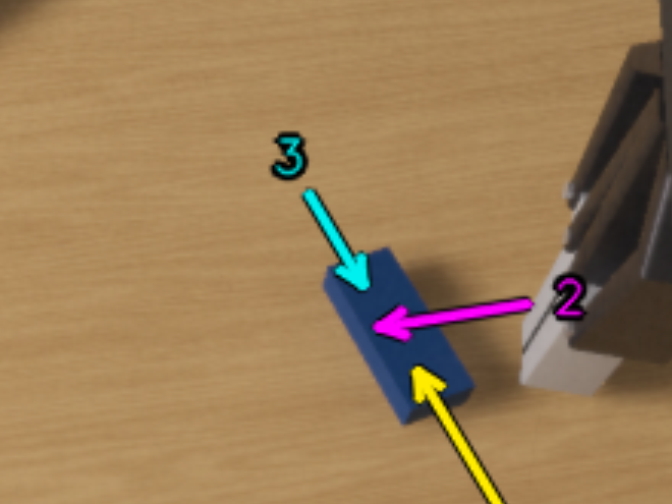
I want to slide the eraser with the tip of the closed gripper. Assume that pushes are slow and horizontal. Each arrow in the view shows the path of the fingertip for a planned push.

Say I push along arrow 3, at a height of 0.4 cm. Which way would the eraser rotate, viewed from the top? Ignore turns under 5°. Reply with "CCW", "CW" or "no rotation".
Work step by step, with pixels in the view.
The push goes from (309, 194) to (363, 284).
In the view, it goes mostly down.
The center of mass is at (395, 333).
The push's line passes through the center of mass.
Pushing down, through the center of mass, slides it with almost no turn.
Answer: no rotation
